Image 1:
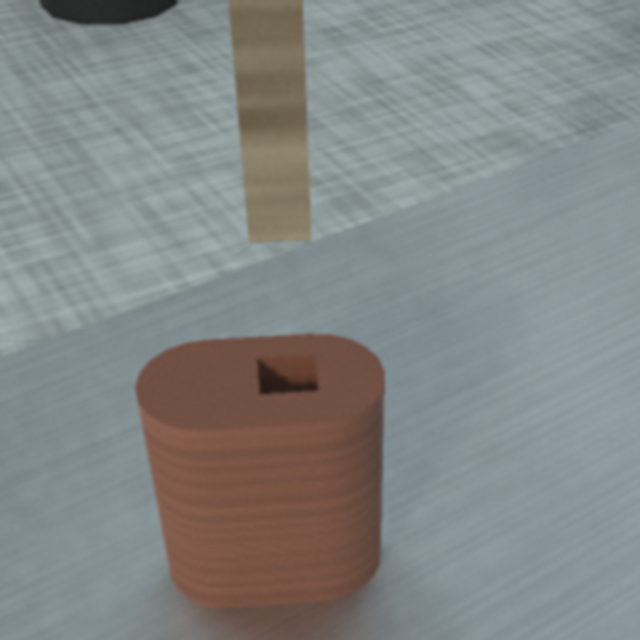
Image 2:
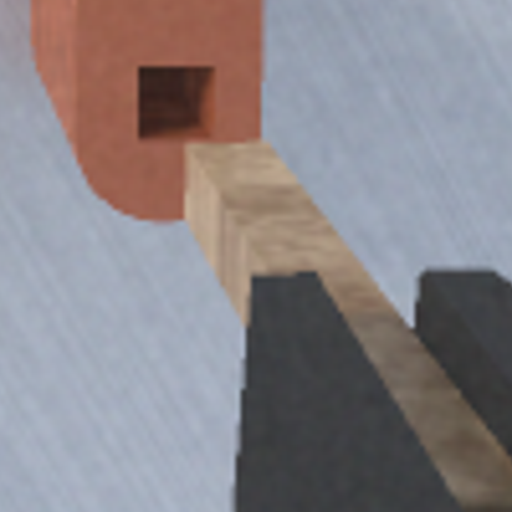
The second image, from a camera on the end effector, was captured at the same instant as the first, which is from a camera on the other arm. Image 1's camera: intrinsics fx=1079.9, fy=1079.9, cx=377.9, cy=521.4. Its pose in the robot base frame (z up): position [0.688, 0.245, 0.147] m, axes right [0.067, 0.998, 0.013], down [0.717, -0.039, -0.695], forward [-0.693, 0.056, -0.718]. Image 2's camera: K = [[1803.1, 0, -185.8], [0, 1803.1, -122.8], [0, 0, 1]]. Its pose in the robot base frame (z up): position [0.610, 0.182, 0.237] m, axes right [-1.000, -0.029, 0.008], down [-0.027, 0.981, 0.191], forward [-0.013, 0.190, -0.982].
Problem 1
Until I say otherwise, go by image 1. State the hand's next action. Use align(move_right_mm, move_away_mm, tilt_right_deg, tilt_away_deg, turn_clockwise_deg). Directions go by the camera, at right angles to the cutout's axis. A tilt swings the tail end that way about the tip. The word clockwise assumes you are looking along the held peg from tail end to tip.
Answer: align(0.0, 0.1, 0, 0, 0)
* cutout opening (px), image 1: [287, 374]
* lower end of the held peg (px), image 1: [278, 226]
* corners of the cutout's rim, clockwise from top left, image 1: [256, 357], [314, 354], [319, 390], [259, 394]
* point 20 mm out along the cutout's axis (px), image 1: [280, 247]
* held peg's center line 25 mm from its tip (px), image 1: [266, 18]
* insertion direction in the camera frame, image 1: [-0.01, 0.70, 0.72]
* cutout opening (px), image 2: [175, 103]
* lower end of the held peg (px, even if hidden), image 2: [225, 179]
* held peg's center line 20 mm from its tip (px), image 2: [280, 264]
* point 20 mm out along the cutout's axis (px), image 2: [218, 168]
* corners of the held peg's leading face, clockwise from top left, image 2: [190, 146], [261, 144], [259, 212], [188, 213]
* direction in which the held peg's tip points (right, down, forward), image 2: [-0.01, -0.19, 0.98]
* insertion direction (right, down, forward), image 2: [-0.01, -0.19, 0.98]
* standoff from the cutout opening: 23.0 mm
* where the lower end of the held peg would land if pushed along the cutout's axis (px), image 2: [175, 103]
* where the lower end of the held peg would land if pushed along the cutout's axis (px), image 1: [287, 374]
